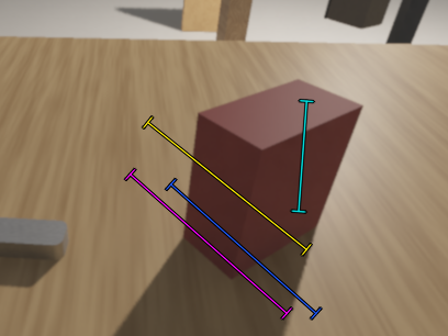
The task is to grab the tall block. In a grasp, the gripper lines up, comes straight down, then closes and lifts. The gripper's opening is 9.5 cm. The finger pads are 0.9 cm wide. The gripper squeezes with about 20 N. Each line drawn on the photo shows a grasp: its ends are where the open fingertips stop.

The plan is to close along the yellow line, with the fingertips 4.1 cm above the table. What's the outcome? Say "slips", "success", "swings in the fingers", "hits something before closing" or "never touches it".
success
